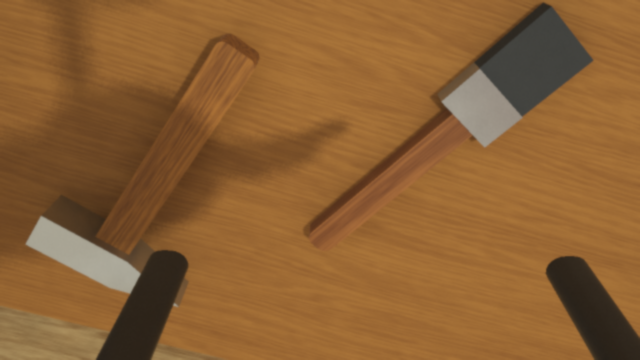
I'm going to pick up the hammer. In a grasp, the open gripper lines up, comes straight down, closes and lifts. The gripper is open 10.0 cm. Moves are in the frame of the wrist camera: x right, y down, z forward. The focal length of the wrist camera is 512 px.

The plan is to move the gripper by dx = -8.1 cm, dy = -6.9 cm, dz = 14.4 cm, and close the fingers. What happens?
It swings in the fingers, since they grip too far from its center of mass.
